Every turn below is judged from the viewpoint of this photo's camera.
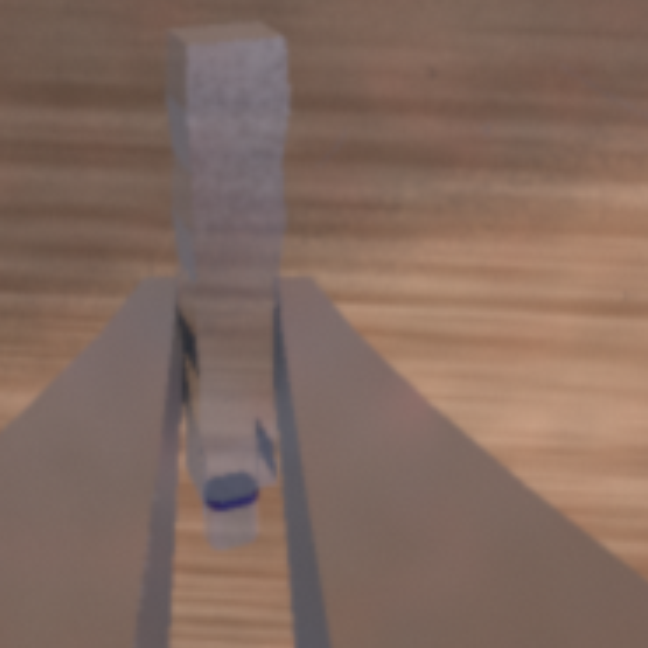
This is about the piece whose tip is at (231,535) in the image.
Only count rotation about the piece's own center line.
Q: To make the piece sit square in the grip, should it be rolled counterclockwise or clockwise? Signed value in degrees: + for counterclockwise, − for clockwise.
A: -18
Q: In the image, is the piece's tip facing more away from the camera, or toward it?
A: away
